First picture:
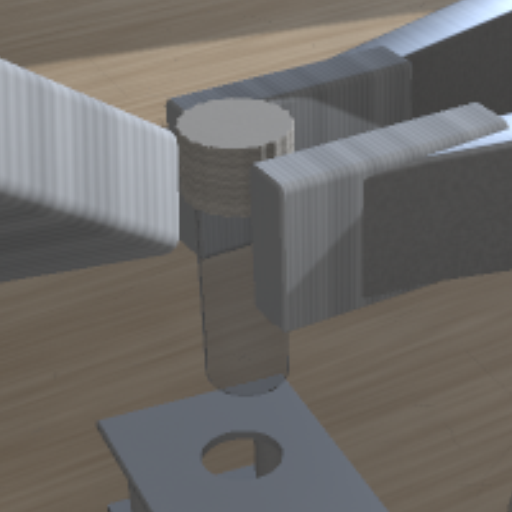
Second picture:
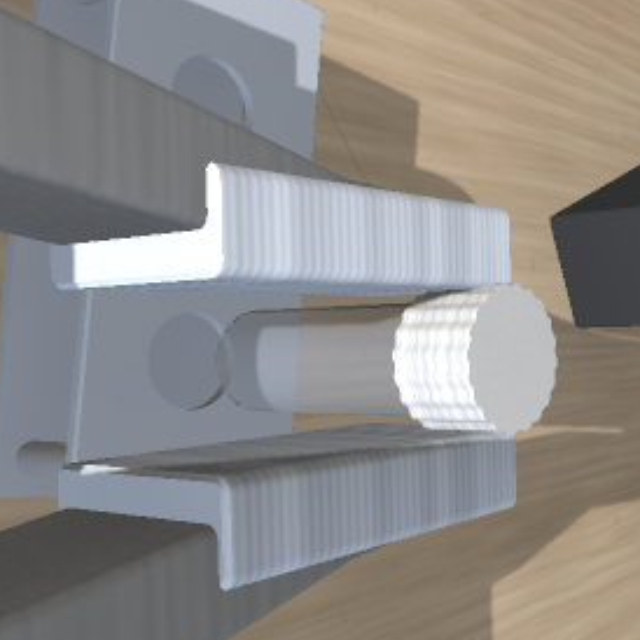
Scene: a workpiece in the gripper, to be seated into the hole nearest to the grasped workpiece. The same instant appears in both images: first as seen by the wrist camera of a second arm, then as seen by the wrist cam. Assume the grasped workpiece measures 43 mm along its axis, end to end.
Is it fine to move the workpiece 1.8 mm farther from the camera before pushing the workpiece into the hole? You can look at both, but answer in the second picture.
Yes. It's already straight, so go ahead.
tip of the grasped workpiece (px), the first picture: (247, 375)
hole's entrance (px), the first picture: (242, 455)
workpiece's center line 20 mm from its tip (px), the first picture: (242, 266)
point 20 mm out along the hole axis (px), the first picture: (236, 355)
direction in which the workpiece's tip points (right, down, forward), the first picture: [-0.01, 0.73, 0.68]
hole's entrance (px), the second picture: (192, 360)
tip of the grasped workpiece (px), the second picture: (255, 360)
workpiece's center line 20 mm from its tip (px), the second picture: (363, 359)
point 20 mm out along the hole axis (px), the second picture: (289, 360)
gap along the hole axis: 15.5 mm
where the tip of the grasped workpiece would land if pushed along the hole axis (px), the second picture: (181, 361)
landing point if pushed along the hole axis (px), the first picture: (251, 451)
